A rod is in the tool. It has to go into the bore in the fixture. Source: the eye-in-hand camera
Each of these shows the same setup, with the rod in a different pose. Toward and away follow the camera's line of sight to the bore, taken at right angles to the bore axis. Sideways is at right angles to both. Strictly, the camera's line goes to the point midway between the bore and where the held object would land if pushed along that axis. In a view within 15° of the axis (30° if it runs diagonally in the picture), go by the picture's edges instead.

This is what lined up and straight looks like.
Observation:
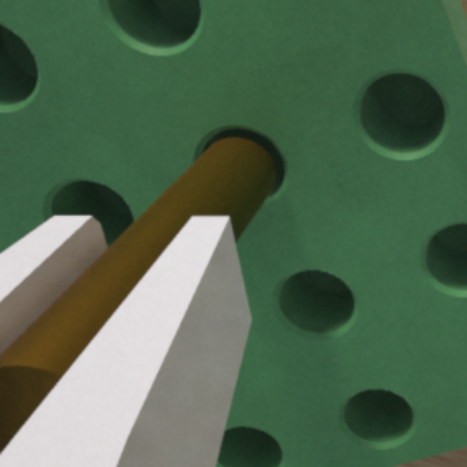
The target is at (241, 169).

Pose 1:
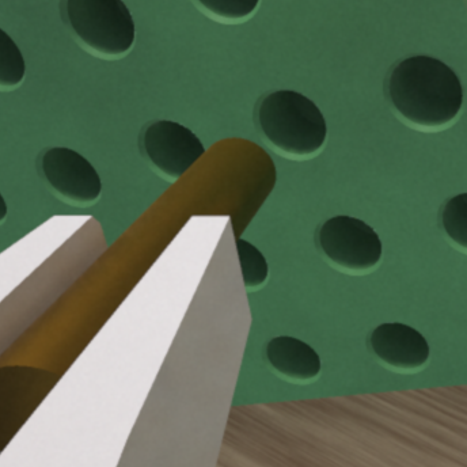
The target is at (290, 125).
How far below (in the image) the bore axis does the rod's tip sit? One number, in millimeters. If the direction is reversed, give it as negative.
0
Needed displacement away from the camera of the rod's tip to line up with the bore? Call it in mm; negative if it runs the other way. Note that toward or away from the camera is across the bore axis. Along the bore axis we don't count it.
3

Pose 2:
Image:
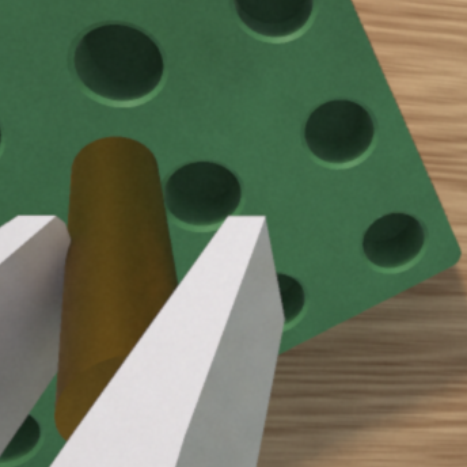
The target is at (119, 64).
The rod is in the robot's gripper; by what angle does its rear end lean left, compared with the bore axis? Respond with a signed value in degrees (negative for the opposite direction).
-8
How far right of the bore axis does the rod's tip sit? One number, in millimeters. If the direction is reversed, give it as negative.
7
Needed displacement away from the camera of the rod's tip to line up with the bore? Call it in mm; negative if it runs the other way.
-13

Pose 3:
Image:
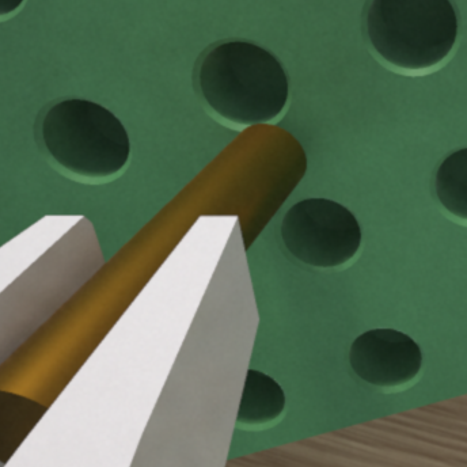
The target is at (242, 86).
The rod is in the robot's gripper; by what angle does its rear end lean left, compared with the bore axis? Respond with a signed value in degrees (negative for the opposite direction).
8
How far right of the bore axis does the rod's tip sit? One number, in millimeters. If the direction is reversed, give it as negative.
4
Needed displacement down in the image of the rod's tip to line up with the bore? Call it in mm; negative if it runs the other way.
-13

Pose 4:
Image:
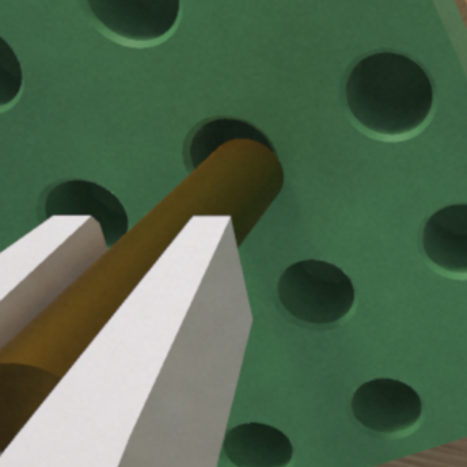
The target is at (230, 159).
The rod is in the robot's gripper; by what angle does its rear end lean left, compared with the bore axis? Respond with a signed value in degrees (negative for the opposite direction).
2
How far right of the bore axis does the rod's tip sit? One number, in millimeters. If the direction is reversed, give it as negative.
4

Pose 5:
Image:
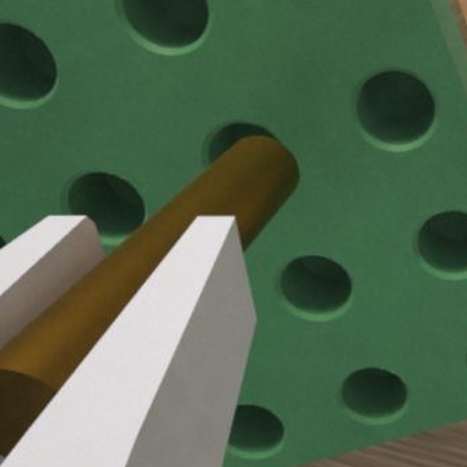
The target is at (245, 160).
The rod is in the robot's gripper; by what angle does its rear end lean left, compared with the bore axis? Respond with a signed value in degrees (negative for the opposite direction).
7
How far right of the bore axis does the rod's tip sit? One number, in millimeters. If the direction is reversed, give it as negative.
7
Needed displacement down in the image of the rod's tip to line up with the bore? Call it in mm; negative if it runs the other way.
3

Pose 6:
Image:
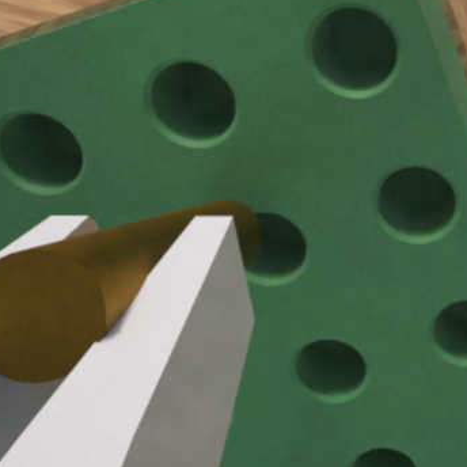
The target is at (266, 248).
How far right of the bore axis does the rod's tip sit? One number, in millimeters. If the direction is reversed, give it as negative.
-8
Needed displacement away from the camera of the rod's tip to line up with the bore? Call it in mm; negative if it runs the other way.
3

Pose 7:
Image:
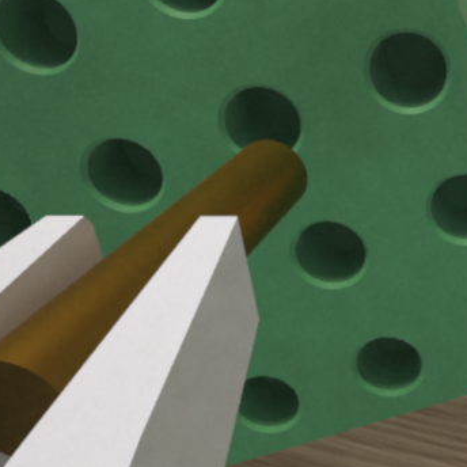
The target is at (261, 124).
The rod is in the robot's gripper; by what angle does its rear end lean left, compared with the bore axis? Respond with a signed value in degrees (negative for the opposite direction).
8
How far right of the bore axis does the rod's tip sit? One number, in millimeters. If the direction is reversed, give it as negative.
6
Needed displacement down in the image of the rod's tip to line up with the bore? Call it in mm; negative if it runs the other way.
-4
